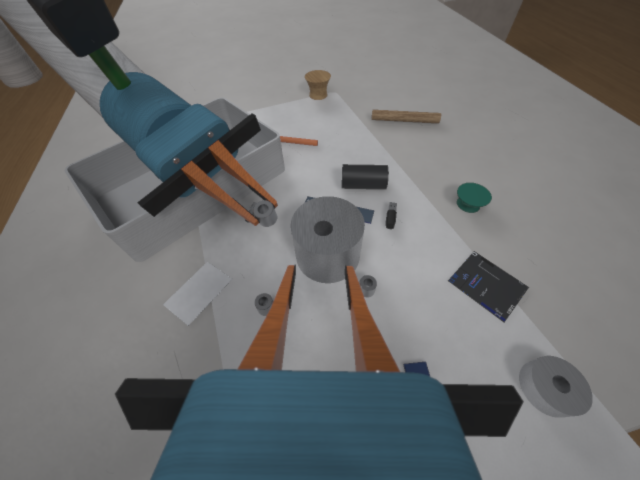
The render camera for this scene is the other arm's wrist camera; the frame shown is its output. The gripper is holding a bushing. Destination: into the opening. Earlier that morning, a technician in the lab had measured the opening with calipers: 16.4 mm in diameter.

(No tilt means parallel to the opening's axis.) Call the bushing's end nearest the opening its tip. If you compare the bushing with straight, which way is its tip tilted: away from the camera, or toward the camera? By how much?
Away from the camera, 10 degrees
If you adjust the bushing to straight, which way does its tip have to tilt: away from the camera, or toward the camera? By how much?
Toward the camera, 10 degrees
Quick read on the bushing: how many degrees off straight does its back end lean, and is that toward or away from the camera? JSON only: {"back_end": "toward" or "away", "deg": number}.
{"back_end": "toward", "deg": 10}
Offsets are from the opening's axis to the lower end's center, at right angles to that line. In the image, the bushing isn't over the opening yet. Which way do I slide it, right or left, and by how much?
Right, 43.1 mm
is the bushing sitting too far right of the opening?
no
